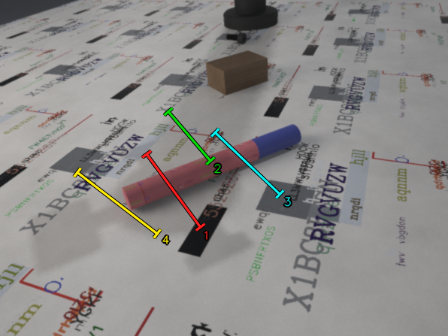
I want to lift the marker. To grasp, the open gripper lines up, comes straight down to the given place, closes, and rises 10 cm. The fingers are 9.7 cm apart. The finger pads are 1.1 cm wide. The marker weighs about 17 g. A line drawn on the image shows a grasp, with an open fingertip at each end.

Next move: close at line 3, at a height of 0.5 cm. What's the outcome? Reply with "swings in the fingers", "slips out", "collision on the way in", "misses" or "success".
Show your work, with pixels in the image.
Open fingertips: (215, 132) and (279, 194)
Way in: clear.
The fingers overlap it by 1.1 cm from their tips.
Width at the pads: 1.5 cm
Once gripped, the pads press on it head-on.
Weight: about 17 g
Center of mass: (219, 162), 1.9 cm horizontally from the middle of where it's gripped
The pads can hold that.
Answer: success
